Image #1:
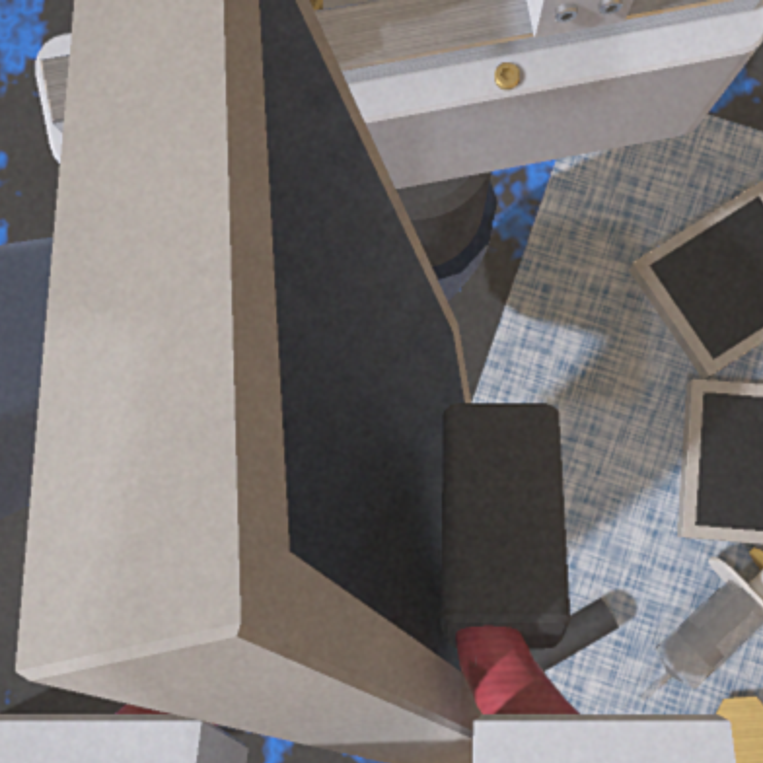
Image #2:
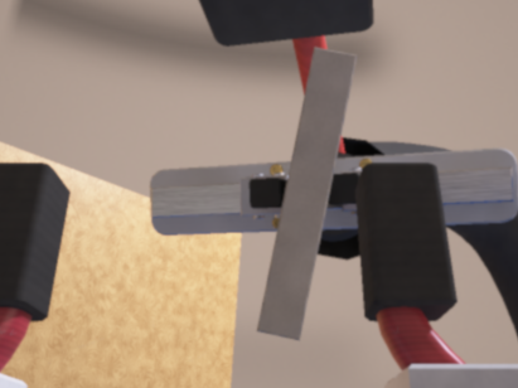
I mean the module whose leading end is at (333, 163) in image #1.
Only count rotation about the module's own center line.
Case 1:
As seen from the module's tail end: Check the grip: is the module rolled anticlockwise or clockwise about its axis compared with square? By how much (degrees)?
14.1° anticlockwise

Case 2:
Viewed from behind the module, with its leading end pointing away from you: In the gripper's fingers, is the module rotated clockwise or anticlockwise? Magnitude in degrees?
14.1° anticlockwise
